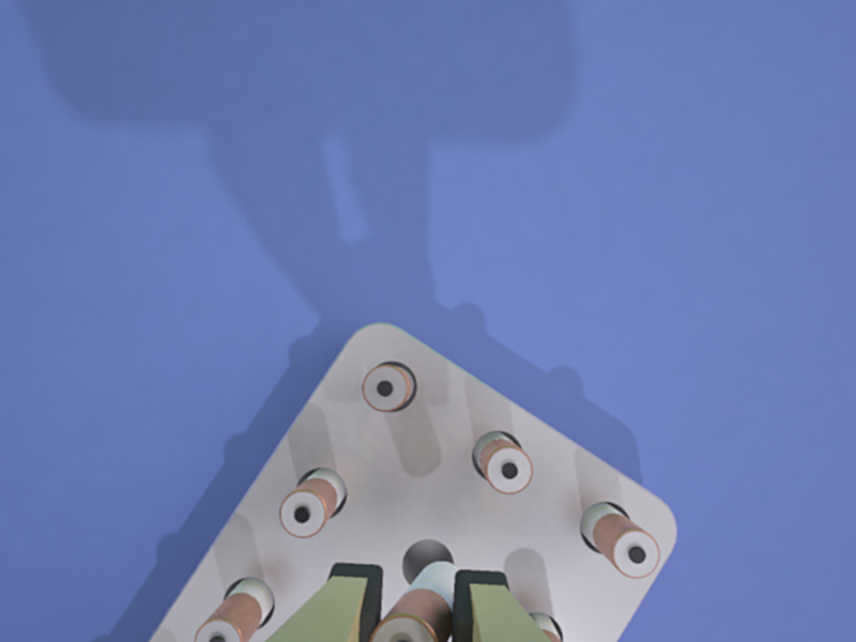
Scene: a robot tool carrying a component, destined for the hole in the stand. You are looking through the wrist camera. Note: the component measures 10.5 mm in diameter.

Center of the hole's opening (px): (428, 566)
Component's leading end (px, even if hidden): (442, 587)
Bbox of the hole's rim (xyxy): [401, 539, 454, 593]
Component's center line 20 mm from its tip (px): (428, 611)
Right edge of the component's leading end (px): (466, 588)
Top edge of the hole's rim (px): (428, 539)
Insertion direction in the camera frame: [0.00, 0.09, 1.00]
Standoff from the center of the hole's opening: 31.0 mm
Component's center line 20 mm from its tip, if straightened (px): (444, 623)
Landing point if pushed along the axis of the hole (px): (440, 549)
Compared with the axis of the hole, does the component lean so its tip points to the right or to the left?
Right
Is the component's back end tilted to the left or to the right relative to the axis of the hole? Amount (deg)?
8° left
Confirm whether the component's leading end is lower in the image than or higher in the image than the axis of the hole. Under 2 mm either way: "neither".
Higher
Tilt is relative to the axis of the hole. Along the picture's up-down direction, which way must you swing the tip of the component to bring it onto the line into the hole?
Upward
